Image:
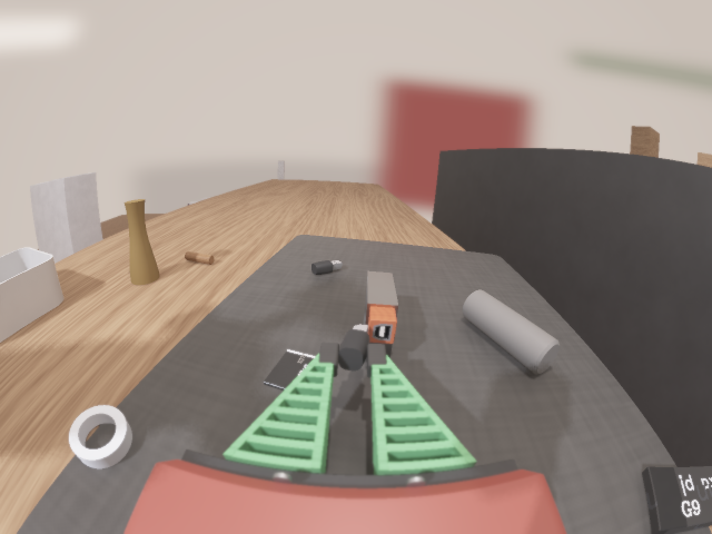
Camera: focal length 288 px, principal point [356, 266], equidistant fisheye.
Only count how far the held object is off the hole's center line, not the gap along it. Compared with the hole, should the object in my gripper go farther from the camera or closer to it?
It should go farther from the camera.

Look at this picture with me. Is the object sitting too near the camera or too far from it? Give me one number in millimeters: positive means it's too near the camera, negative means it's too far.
+1 mm

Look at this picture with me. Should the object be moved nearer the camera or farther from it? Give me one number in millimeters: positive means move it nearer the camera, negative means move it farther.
-1 mm

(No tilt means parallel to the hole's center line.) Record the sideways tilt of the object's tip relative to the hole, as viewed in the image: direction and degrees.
Right, 7°

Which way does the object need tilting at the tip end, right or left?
Left

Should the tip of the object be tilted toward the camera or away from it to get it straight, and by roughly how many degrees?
Toward the camera, 10°

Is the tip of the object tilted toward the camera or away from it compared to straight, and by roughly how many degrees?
Away from the camera, 10°

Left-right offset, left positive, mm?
11 mm
